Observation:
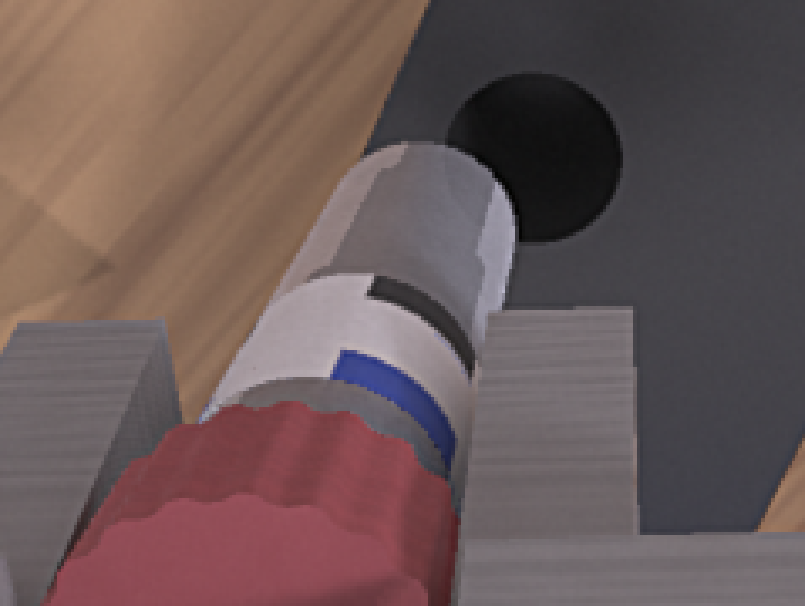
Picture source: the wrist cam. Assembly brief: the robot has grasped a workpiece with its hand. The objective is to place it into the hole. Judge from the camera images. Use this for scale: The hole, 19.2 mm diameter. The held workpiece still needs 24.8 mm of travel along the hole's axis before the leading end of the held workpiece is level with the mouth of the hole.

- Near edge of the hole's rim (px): [558, 76]
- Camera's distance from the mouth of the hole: 17.6 cm
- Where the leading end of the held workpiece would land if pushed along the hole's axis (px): [451, 154]
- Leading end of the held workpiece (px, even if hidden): [421, 229]
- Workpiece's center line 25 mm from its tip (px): [381, 333]
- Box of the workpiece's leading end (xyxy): [337, 148, 506, 308]
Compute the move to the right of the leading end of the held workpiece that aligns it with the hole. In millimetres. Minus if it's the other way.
8.5
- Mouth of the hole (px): [533, 159]
